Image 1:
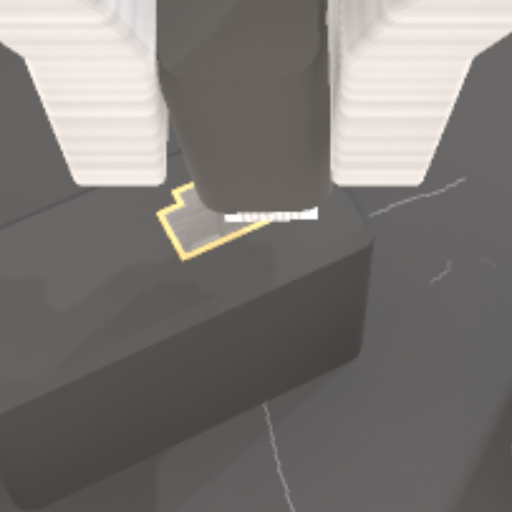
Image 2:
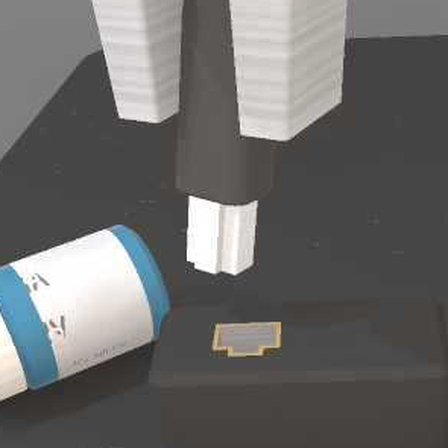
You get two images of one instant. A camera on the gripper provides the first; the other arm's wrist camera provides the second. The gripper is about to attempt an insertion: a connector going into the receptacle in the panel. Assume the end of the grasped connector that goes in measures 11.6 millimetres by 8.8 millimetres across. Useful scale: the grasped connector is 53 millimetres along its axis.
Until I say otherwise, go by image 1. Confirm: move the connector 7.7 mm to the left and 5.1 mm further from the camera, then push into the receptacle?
Not yet. Swing the connector's back end 4 degrees to the right and 14 degrees further from the camera, pivoting on its tip. Turn it 27 degrees anticlockwise, as seen from its back end. Then make that move, and slide it straight in.
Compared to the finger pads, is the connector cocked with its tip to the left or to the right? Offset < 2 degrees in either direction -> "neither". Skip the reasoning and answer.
right
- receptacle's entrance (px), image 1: (214, 216)
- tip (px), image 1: (271, 196)
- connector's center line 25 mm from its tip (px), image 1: (258, 124)
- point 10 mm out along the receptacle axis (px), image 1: (210, 177)
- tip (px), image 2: (219, 263)
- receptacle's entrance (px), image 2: (247, 335)
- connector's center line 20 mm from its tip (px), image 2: (225, 166)
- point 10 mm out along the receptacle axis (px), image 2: (242, 295)
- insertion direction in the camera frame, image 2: [0.09, 0.76, 0.65]
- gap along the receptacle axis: 12.6 mm
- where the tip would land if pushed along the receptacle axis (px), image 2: (226, 314)
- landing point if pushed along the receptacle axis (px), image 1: (272, 246)
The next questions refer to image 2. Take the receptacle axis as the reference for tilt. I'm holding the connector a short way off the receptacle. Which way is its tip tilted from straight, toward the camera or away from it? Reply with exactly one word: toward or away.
toward
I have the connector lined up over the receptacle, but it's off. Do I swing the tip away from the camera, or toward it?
Away from the camera.
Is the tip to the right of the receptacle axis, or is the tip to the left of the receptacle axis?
left
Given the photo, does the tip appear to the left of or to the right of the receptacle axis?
left
